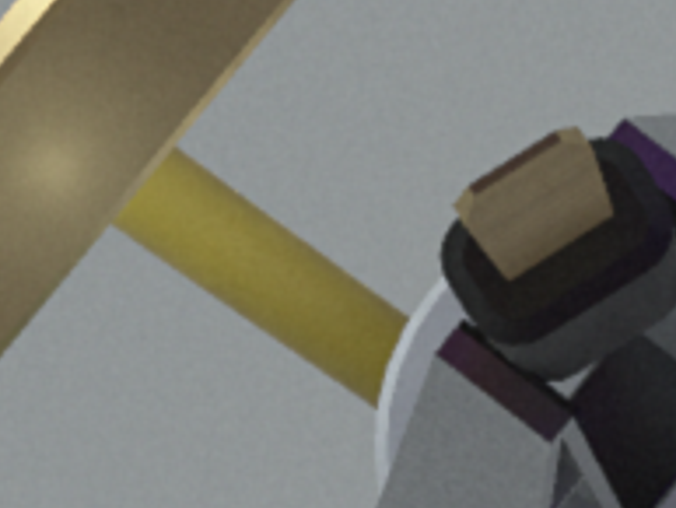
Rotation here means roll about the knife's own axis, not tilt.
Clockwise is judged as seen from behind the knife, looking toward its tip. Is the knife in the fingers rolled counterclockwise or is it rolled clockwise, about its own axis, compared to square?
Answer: counterclockwise
